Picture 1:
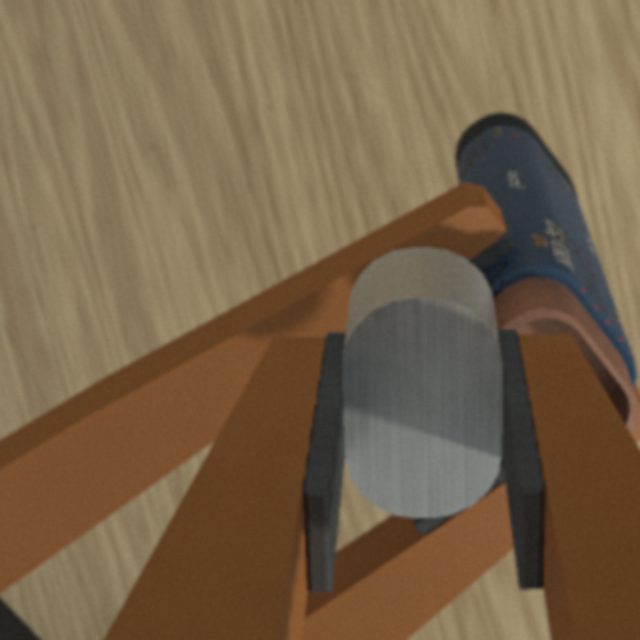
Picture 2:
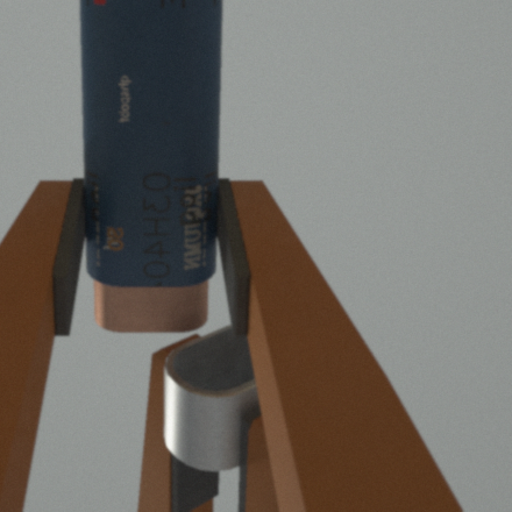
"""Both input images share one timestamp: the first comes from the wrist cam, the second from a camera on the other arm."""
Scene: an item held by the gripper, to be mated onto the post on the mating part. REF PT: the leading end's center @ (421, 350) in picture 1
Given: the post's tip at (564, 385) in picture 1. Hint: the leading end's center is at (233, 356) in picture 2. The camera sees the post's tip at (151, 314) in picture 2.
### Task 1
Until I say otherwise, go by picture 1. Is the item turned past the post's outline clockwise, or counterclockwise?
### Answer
clockwise
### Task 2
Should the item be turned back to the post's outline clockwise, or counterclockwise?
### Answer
counterclockwise
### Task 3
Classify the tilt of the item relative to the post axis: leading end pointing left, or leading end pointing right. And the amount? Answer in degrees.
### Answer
0 degrees
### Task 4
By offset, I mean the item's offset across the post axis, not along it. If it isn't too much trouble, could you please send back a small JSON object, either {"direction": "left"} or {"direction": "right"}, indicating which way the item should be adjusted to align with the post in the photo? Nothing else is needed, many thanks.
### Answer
{"direction": "right"}
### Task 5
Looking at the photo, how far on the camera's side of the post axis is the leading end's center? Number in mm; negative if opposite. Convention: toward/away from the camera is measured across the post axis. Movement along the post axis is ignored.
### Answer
8.1
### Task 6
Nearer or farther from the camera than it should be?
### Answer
nearer
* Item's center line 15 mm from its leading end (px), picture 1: (422, 408)
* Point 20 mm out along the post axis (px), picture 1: (583, 468)
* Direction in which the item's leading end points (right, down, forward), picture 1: [0.00, -0.29, 0.96]
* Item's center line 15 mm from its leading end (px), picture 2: (231, 424)
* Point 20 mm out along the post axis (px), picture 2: (151, 401)
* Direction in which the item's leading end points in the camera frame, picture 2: [0.00, -0.96, -0.29]
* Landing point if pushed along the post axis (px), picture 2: (234, 345)
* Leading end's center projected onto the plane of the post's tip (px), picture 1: (421, 342)
